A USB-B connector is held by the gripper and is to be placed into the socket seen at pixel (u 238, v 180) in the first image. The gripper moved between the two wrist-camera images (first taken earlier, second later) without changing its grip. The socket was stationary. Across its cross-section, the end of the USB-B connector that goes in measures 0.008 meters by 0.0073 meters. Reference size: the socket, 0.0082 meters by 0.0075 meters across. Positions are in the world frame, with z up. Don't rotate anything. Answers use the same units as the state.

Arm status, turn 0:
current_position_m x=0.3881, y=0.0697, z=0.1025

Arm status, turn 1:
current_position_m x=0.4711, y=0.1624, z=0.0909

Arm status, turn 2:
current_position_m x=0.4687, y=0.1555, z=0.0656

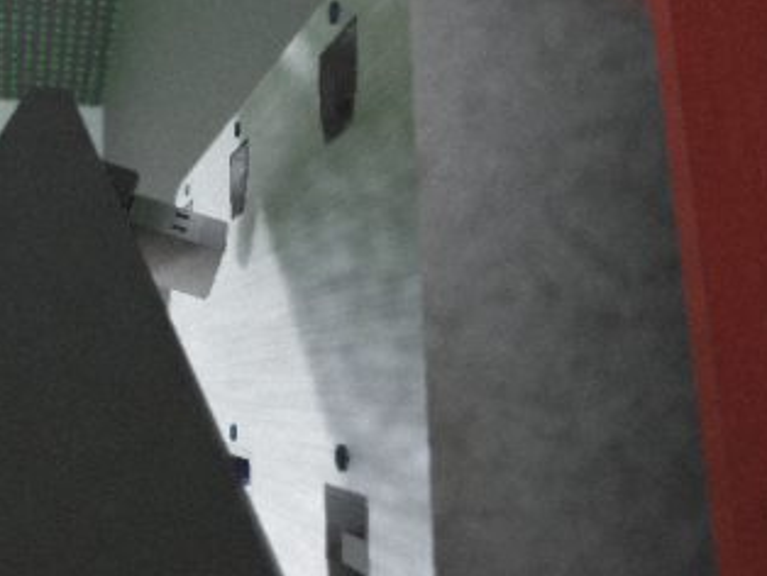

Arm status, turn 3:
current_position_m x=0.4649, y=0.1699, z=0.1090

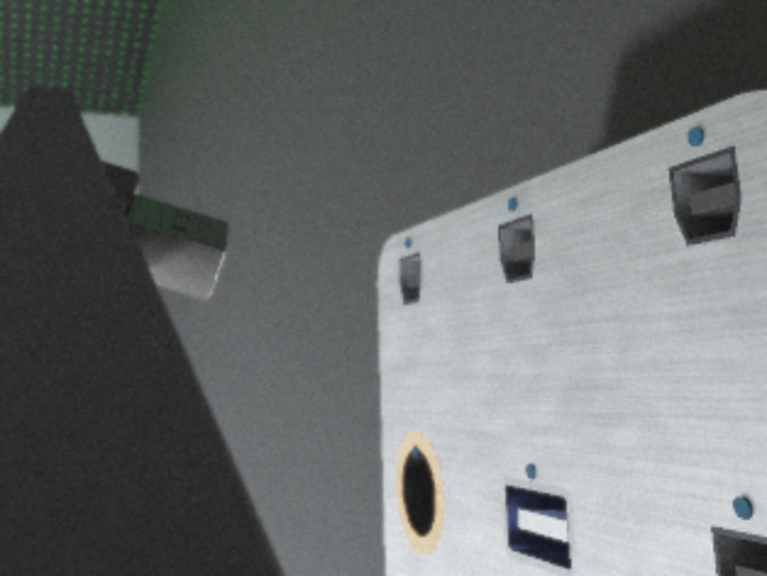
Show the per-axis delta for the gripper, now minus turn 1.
x=-0.0062, y=0.0075, z=0.0181
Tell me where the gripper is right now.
x=0.4649, y=0.1699, z=0.1090
